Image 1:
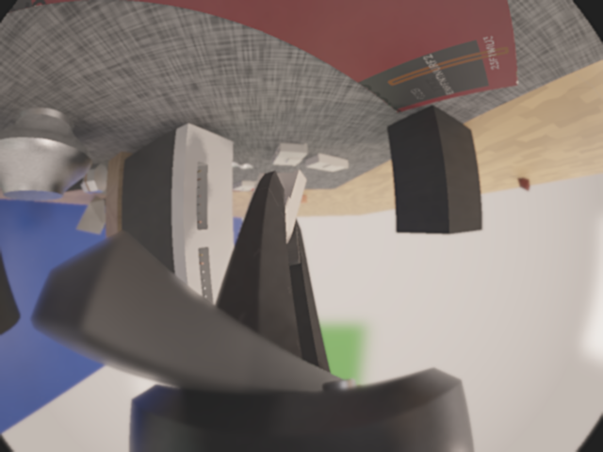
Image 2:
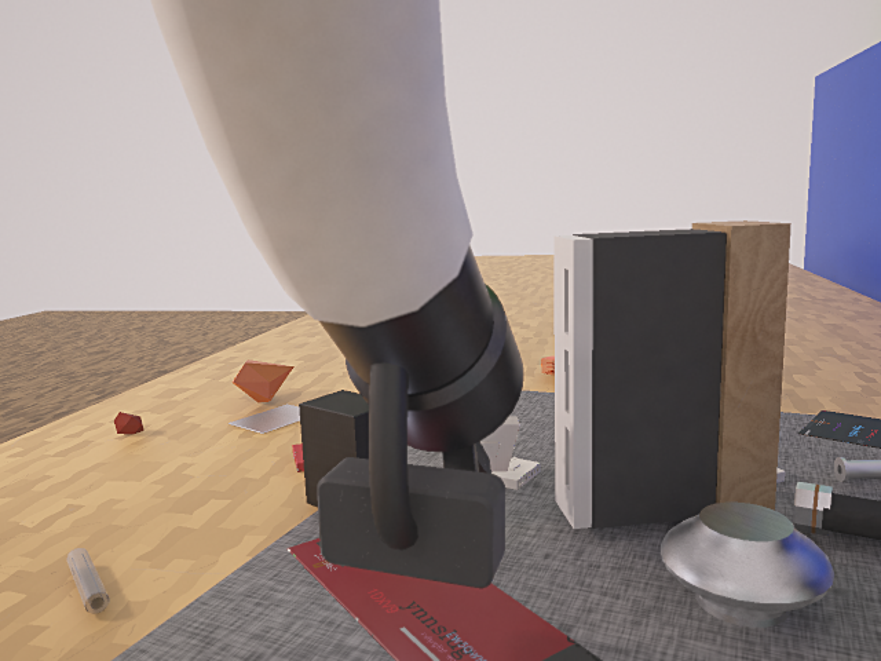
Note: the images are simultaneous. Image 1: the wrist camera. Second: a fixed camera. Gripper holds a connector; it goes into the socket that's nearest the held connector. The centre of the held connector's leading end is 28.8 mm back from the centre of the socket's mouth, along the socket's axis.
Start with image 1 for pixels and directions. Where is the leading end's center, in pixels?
[251, 211]

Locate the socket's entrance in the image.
[202, 195]

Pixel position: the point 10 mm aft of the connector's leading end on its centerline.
[271, 212]

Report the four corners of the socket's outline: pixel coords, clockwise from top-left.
[197, 161], [208, 163], [208, 229], [197, 230]

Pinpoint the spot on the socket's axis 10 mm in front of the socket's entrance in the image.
[216, 193]

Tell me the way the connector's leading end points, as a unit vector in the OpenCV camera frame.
[-0.87, -0.10, 0.47]

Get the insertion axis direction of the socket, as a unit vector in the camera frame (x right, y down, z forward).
[-0.91, 0.02, 0.41]

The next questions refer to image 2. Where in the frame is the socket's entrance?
[567, 458]

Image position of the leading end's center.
[512, 444]

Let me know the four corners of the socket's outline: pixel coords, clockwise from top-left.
[564, 425], [569, 430], [569, 490], [565, 485]

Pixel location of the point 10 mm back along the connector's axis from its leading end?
[493, 444]

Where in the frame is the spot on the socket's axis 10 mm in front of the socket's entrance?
[548, 459]

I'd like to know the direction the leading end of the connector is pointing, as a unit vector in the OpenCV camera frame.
[0.98, 0.05, 0.20]

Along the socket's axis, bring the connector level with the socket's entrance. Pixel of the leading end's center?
[566, 440]

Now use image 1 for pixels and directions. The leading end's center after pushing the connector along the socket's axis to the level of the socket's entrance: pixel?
[203, 215]

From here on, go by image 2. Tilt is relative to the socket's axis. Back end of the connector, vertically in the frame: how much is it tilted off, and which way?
5°, up

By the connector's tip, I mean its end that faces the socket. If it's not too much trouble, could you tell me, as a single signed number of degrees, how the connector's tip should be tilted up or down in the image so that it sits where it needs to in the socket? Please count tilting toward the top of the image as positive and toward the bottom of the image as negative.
+5°

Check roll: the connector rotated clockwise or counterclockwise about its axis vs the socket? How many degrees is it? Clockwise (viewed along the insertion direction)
22° clockwise

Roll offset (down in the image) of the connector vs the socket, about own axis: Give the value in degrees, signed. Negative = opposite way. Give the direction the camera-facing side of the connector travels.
22

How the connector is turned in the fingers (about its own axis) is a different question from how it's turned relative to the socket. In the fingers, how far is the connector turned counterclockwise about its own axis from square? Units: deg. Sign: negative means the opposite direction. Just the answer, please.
20

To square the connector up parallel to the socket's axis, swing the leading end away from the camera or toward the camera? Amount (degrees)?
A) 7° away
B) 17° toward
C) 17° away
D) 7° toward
D

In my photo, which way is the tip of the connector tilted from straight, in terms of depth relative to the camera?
Away from the camera

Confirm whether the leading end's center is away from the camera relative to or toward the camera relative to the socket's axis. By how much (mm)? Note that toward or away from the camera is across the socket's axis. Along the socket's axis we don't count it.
2.9 mm toward

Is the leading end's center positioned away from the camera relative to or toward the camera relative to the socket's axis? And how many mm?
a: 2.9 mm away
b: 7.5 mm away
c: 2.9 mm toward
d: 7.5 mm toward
c
